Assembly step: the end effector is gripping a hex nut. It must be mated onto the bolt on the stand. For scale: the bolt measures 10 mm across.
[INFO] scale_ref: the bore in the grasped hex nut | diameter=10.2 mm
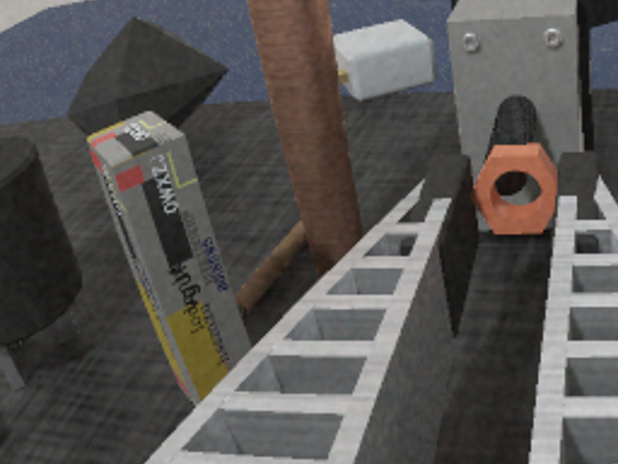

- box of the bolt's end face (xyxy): [481, 156, 526, 196]
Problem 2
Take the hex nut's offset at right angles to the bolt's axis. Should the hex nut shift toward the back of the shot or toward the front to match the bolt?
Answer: Toward the back
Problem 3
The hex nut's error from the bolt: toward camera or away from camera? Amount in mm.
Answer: Toward camera, 2.2 mm.
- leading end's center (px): (519, 182)
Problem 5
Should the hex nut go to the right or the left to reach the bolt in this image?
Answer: The left
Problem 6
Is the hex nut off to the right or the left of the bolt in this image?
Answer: The right
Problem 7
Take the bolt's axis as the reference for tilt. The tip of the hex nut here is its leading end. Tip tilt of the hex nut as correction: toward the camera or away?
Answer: As correction, the tip should be tilted 9.4° toward the camera.
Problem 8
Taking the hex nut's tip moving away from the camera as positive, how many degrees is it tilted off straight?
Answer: 9.4°
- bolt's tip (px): (504, 176)
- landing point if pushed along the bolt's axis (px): (521, 170)
